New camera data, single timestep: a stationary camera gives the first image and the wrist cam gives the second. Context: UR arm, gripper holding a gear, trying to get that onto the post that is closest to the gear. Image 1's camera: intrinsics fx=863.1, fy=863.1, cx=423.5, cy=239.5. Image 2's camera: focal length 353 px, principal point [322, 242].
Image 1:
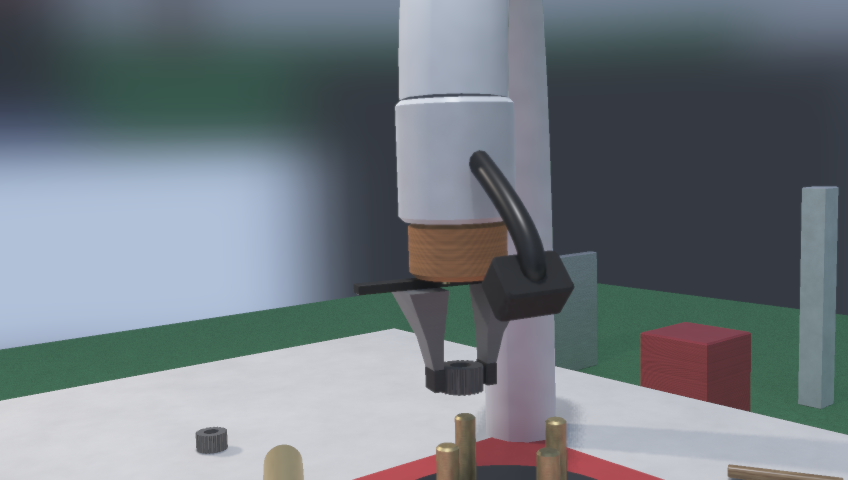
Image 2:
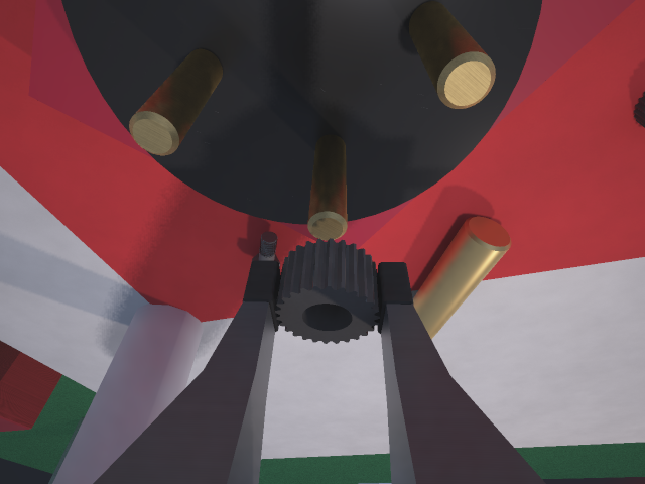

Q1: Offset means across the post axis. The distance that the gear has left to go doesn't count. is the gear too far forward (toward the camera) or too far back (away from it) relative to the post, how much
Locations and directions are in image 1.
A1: too far back, 2 mm
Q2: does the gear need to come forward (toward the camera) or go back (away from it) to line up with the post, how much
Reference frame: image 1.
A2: forward, 2 mm
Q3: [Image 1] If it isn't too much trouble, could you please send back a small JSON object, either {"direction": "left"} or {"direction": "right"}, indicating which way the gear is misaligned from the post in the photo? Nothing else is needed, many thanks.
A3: {"direction": "left"}
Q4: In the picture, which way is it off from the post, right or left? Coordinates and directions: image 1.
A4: left
